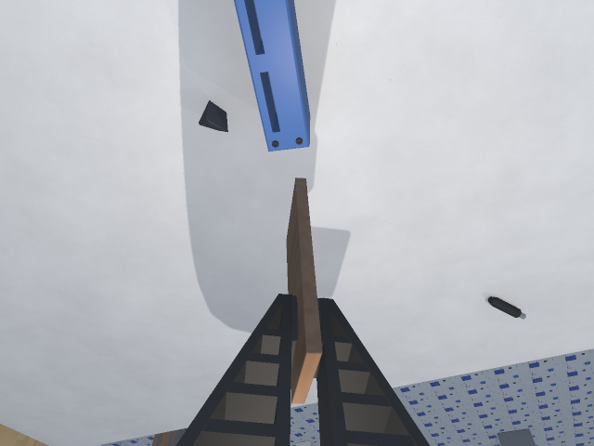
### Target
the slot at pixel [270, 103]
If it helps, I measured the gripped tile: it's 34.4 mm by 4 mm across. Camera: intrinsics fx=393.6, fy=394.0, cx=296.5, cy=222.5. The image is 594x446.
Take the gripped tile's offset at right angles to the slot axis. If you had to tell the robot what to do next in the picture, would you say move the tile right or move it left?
I'd say move it left.
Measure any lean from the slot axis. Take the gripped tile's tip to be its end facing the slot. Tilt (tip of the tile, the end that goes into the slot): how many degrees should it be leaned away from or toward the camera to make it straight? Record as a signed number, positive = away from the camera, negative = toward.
5°
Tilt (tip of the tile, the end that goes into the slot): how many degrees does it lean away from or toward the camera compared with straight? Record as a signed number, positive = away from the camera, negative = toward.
-5°
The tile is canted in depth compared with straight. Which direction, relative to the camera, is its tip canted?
Toward the camera
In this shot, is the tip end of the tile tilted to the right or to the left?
It's tilted to the left.
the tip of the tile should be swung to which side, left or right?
right
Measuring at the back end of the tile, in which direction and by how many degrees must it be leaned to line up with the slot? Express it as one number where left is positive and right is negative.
+5°
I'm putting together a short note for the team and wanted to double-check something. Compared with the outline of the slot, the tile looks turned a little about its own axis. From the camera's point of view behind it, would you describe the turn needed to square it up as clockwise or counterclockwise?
Counterclockwise
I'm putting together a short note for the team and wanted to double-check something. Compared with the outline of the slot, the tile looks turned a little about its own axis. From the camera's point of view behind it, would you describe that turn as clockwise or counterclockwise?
Clockwise
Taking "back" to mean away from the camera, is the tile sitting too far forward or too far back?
too far back
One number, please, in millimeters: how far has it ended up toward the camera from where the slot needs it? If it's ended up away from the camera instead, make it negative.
-3.1 mm
